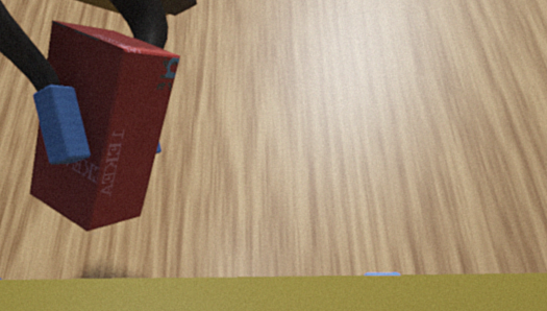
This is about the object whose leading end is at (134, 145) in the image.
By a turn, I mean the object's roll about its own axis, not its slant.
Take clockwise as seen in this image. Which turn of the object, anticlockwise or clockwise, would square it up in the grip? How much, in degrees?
3.3 degrees clockwise
